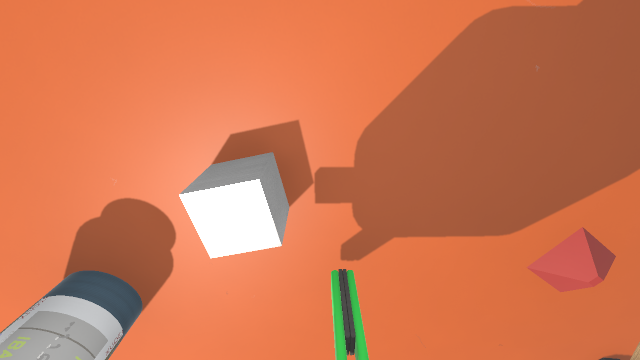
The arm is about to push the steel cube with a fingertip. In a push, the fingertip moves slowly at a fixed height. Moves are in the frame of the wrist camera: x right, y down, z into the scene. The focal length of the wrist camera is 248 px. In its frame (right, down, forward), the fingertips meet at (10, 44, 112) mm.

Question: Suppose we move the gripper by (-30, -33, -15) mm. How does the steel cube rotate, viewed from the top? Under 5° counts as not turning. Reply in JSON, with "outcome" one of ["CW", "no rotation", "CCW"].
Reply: {"outcome": "CCW"}

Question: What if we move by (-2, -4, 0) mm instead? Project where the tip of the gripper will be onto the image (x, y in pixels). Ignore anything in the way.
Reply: (338, 267)

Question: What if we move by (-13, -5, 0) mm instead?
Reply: (313, 267)

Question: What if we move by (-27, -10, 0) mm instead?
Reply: (281, 255)

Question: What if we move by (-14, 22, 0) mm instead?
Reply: (309, 325)
